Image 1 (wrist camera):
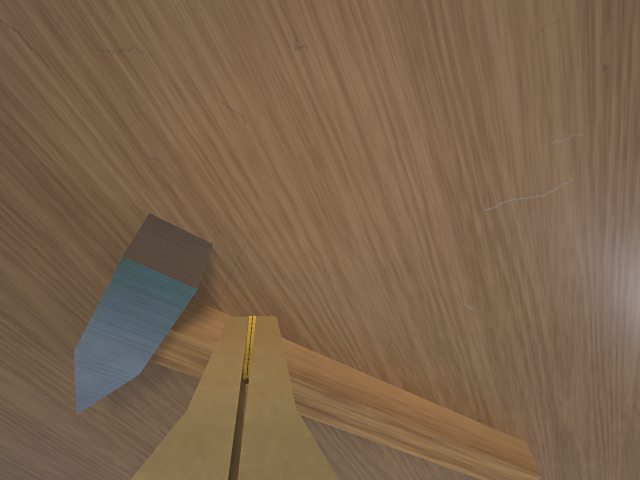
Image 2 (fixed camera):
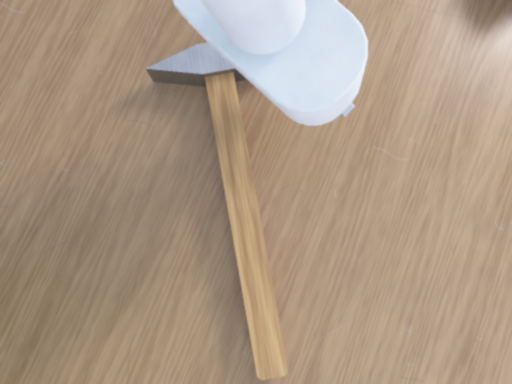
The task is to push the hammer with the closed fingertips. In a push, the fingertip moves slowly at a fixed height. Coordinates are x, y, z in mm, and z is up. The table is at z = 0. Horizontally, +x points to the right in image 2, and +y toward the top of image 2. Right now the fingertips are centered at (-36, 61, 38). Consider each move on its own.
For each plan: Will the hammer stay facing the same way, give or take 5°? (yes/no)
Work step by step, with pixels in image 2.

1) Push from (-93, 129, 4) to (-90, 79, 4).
Center of mass: (224, 82)
Path: (221, 18) to (223, 71)
Looking along the push, its line passes 1 mm right of the center of mass.
That leaves almost no lever to turn it.
Answer: yes

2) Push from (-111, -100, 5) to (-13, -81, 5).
Center of mass: (224, 82)
Path: (194, 284) to (318, 260)
Looking along the push, its line passes 158 mm right of the center of mass.
Pushing on the right turns it counterclockwise.
Answer: no

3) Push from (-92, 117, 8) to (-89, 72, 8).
Center of mass: (224, 82)
Path: (222, 28) to (225, 77)
Looking along the push, its line passes 1 mm left of the center of mass.
That leaves almost no lever to turn it.
Answer: yes
